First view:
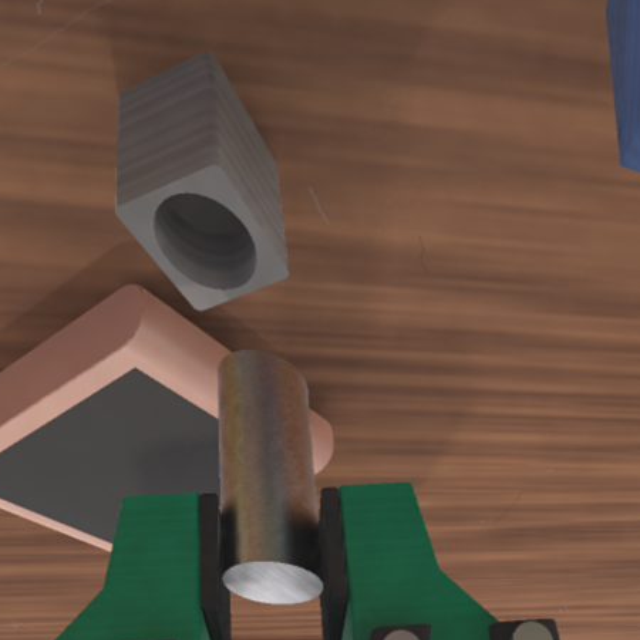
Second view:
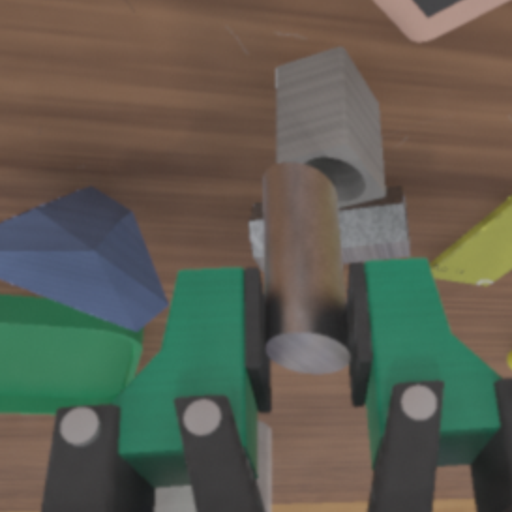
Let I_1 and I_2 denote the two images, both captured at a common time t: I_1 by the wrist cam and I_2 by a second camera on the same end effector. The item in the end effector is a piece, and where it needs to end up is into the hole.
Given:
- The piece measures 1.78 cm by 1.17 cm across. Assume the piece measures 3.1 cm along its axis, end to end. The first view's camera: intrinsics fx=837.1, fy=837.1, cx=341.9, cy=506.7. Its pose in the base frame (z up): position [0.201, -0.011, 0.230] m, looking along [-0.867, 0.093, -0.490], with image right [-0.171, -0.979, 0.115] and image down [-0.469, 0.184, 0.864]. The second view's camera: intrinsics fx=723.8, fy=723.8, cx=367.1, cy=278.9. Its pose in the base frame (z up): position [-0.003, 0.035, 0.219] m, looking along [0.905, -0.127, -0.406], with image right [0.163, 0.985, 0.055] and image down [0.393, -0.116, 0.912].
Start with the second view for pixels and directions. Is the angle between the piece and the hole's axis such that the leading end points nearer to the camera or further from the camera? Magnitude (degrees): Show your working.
Leading end at (300, 191)
30 mm back along its center line: (308, 347)
If it were straight, that would be at (304, 353)
The difference has a component of 5.2 px nearer to the camera
At about 2.02 px/mm, that's 5.2 / 2.02 = 2.6 mm
Its rear end leans asin(2.6 / 30) = 5° that way, so its leading end points further from the camera
Answer: further, 5 degrees

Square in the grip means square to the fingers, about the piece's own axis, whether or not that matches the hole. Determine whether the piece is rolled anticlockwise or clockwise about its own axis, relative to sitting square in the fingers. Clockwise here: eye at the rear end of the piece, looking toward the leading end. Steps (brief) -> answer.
Across its leading end, its midline runs from (271, 200) to (330, 181)
Square in the fingers, that would run from (267, 192) to (333, 190)
So it's rolled about 25° anticlockwise
Answer: anticlockwise

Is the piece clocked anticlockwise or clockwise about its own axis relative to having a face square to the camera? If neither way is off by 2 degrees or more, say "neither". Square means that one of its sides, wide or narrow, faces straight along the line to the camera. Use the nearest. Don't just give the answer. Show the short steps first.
Across its leading end, its midline runs from (271, 200) to (330, 181)
Square to the camera, that would run from (267, 192) to (333, 190)
So it's rolled about 25° anticlockwise
Answer: anticlockwise

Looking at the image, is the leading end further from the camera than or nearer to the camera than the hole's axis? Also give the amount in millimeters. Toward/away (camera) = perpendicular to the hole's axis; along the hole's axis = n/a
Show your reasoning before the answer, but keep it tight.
The second view: leading end at (300, 191), hole at (333, 180)
The first view: leading end at (263, 383), hole at (206, 244)
Let g be the gap along the axis, d the offset away from the second view's camera, and s the offset to the right in the second view
s ≈ -6.2 mm
In the second view it looks 1.7 mm out along the axis: 0.85 g + 0.53 d + 0.01 s = 1.7
In the first view it looks 19.4 mm out along the axis: 0.68 g - 0.73 d + 0.05 s = 19.4
Solving: g = 12.0 mm, d = -15.9 mm
Answer: nearer, 15.9 mm

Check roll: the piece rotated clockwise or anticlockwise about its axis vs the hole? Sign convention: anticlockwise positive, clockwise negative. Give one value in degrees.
0
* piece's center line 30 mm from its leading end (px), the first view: (273, 575)
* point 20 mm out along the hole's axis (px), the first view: (212, 358)
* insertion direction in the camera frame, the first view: [-0.12, -0.86, 0.49]
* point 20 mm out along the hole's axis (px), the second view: (337, 269)
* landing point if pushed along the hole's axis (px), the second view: (299, 135)
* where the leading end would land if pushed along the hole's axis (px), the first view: (258, 321)

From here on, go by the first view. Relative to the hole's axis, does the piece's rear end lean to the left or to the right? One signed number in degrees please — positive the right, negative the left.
-1

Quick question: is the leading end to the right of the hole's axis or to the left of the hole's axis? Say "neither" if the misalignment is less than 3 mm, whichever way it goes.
right
